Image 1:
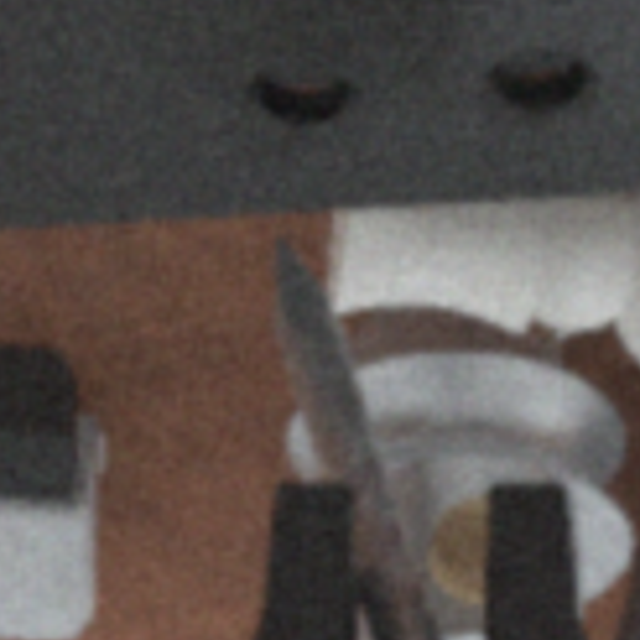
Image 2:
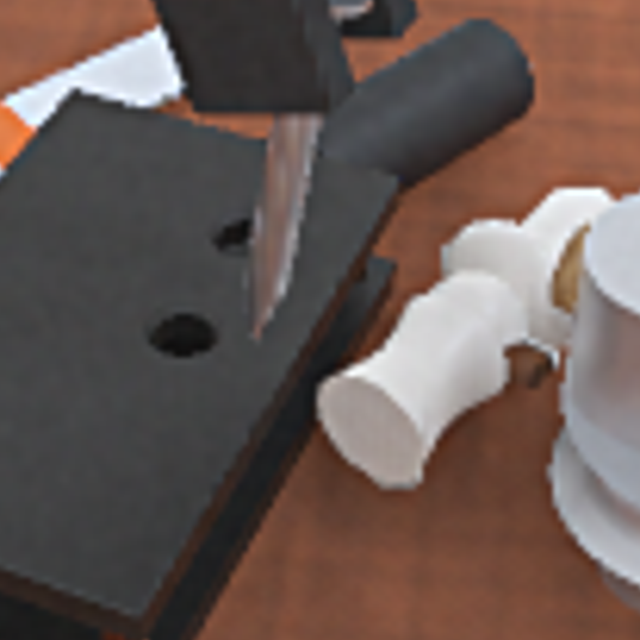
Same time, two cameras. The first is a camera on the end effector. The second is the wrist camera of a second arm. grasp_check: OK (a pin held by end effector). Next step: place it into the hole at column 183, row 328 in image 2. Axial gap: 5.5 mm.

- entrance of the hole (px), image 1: [302, 104]
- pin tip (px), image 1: [279, 238]
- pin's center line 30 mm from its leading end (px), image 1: [371, 524]
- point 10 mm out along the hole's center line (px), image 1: [297, 194]
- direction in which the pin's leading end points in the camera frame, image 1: [-0.30, -0.79, 0.54]
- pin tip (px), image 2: [253, 340]
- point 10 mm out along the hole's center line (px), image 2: [181, 271]
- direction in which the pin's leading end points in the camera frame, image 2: [-0.17, 0.90, 0.40]
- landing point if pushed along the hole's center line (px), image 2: [253, 371]
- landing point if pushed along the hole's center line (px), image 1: [282, 190]
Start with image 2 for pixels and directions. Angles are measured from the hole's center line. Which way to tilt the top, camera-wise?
Toward the camera.
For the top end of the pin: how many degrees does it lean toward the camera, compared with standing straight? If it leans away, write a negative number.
-14°
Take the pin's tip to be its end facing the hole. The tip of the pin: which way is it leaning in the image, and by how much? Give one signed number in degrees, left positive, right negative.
10°
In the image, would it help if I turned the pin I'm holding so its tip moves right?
Yes
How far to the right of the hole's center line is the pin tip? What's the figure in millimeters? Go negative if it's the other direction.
8.9
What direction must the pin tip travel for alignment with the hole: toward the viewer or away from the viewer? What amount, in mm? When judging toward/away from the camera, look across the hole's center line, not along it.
away, 8.0 mm
